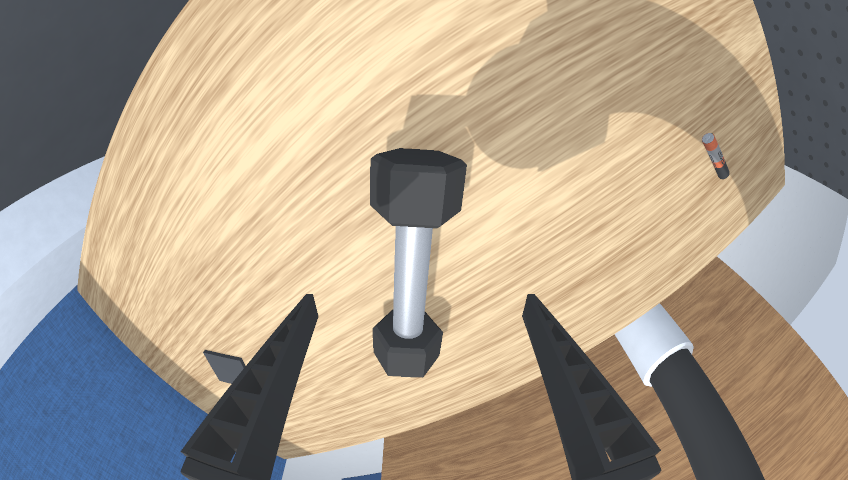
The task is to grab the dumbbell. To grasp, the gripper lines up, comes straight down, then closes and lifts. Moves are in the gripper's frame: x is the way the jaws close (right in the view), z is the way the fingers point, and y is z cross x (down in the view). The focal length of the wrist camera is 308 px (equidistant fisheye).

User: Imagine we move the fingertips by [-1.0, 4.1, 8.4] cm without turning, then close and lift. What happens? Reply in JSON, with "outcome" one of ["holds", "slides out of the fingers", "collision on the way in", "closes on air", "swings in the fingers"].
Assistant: {"outcome": "holds"}

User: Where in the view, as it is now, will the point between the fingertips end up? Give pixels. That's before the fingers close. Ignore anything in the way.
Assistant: [405, 275]

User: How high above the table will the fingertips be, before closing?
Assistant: 2.3 cm
